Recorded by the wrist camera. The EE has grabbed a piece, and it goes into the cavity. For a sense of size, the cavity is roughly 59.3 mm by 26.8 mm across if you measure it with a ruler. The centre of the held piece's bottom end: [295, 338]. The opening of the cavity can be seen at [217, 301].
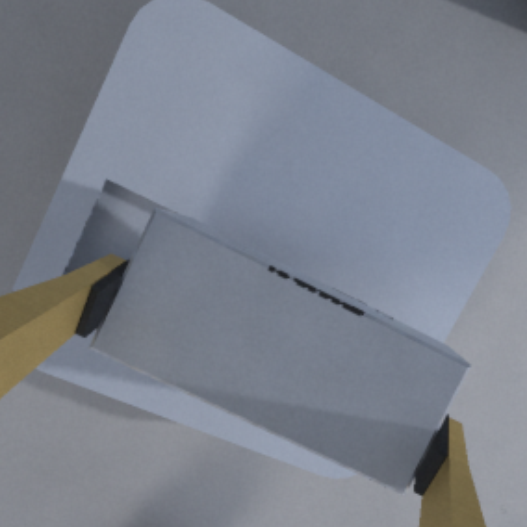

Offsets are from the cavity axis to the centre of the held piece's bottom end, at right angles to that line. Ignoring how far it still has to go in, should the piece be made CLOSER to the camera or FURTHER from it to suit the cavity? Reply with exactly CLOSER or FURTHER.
CLOSER
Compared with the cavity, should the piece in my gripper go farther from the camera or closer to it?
It should go closer to the camera.
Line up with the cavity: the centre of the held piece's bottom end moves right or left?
Left
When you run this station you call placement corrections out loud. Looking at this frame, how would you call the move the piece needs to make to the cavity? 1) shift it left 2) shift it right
1
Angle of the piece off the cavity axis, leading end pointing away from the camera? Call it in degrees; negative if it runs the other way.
15
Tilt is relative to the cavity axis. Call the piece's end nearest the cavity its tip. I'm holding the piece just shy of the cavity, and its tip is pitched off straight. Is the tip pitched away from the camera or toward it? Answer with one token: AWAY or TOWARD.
AWAY
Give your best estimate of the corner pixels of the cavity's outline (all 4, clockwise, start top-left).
[105, 178], [367, 304], [312, 405], [51, 298]
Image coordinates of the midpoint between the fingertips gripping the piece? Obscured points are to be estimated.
[284, 359]
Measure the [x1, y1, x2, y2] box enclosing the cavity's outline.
[51, 178, 367, 405]
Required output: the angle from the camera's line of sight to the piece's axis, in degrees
7°
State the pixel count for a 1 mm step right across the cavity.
4.8
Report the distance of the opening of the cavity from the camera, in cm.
17.0 cm
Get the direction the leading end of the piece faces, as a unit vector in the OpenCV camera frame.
[-0.09, -0.12, 0.99]
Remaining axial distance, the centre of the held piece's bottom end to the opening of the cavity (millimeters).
12 mm
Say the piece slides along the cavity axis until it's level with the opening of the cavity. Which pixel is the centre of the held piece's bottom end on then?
[288, 320]
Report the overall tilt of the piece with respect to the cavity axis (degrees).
16°
